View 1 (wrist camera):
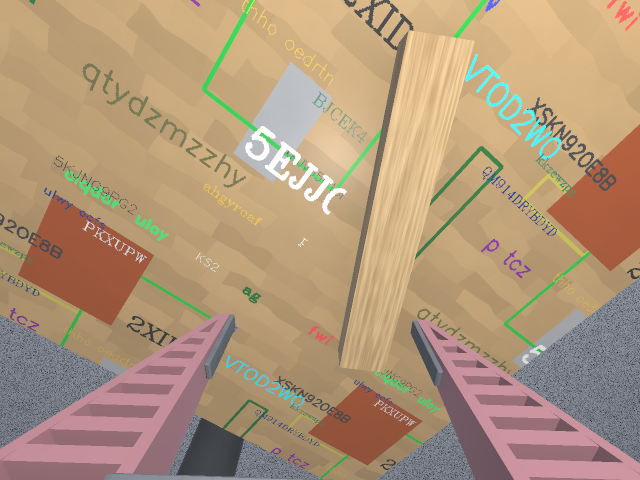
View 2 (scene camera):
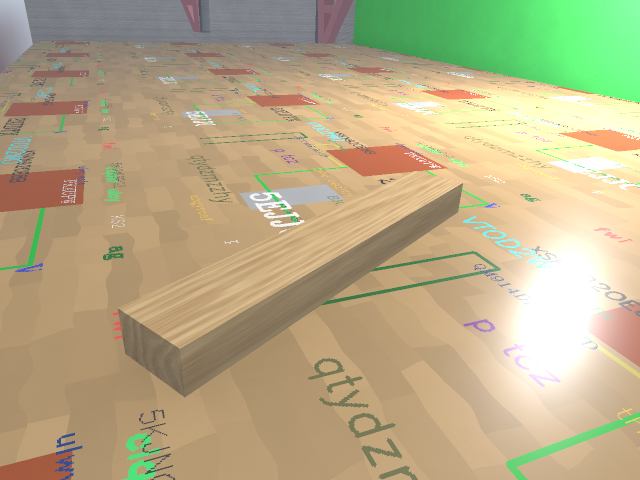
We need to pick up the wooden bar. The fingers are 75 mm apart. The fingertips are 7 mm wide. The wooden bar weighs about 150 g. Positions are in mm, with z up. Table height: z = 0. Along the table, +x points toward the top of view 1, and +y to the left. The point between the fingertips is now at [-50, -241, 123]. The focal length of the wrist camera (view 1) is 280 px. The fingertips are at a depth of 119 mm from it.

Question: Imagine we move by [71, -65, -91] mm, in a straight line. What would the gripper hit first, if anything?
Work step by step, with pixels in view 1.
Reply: Path of the gripper's tip: [323, 323] to [424, 143]
Height above the table: 123 mm to 33 mm
Nothing is in the way.
Answer: Nothing
